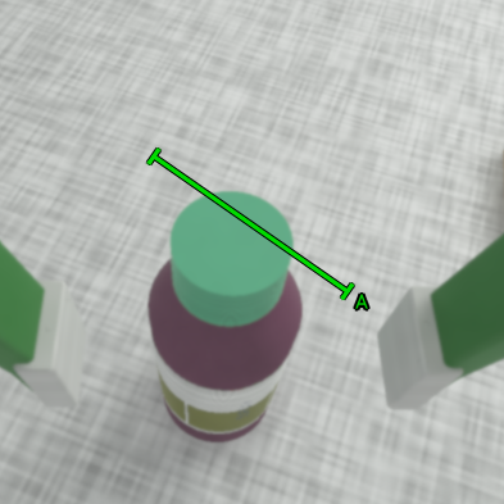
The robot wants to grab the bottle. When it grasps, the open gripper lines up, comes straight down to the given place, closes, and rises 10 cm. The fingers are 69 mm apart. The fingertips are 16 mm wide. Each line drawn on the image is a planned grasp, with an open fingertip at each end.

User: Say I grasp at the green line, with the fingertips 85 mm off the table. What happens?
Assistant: It slips out as the fingers close.
